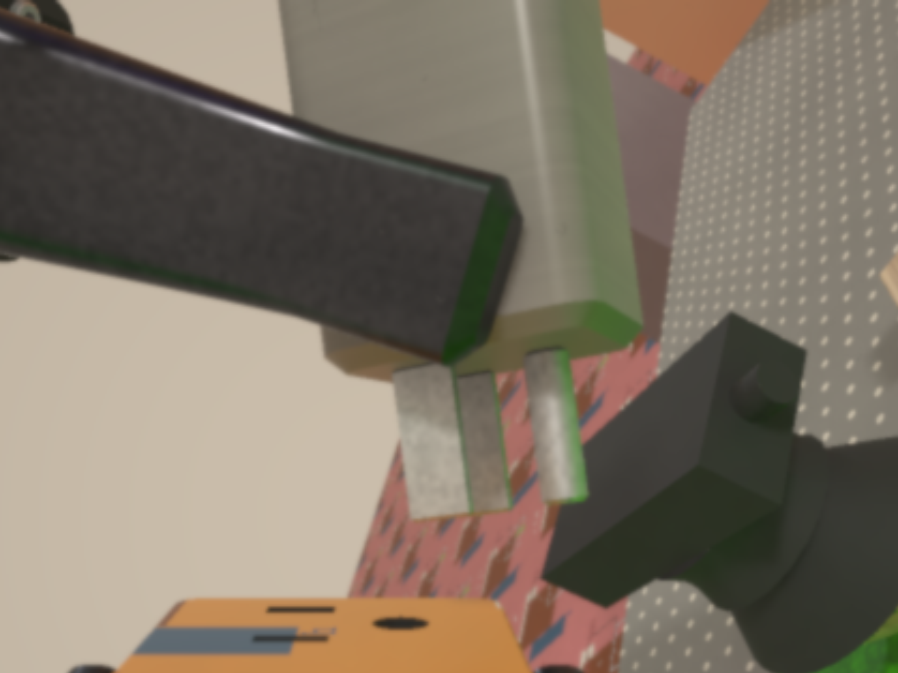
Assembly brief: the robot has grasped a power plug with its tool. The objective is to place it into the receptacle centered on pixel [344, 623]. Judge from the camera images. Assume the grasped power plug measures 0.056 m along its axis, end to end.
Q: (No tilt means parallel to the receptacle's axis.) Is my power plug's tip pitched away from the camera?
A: No.

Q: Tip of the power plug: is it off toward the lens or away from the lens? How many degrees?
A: Toward the lens, 9°

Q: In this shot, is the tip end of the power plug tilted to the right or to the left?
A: It's tilted to the right.

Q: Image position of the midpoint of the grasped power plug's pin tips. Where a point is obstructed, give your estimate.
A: (510, 510)

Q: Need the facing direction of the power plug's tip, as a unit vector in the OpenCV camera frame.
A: [0.13, 0.99, -0.02]

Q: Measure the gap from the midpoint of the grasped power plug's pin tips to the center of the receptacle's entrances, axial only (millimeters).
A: 12.0 mm

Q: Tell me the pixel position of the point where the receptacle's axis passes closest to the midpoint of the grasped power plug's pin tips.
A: (344, 510)

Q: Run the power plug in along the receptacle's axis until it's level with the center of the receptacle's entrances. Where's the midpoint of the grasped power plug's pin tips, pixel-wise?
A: (508, 623)

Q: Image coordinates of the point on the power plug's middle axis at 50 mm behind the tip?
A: (448, 36)

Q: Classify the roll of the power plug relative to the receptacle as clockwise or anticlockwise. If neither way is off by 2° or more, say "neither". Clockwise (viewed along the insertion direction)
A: Clockwise

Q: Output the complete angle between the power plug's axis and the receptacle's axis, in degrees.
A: 12°

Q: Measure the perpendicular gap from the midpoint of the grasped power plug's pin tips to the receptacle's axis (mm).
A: 17.3 mm
